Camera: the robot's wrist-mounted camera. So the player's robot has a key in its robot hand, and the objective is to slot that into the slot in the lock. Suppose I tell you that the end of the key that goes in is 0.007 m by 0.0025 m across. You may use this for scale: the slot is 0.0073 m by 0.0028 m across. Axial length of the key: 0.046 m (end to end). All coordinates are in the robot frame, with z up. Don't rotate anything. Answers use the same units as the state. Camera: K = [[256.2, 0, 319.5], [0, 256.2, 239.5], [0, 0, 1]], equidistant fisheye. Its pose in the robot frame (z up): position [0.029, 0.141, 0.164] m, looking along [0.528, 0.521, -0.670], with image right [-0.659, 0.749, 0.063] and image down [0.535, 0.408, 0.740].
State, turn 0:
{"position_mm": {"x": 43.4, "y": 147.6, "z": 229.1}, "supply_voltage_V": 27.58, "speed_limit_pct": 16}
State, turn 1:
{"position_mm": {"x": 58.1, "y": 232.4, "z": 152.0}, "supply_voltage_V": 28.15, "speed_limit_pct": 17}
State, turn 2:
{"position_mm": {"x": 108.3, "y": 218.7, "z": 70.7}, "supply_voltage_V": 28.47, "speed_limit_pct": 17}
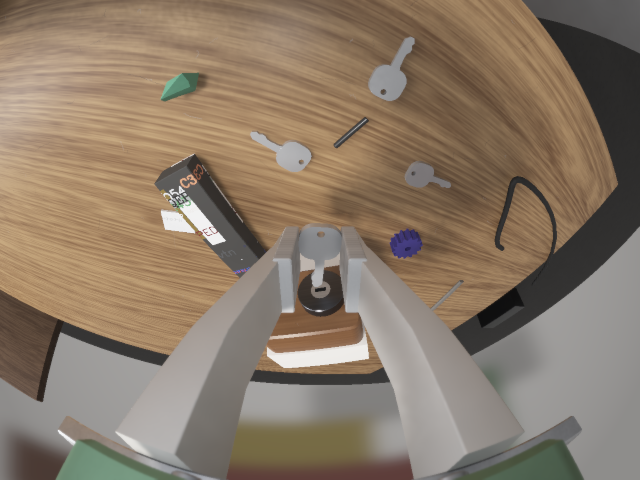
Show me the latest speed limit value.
17%

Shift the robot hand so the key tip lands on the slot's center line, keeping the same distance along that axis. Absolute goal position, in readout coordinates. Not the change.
{"x": 107.4, "y": 219.4, "z": 68.8}
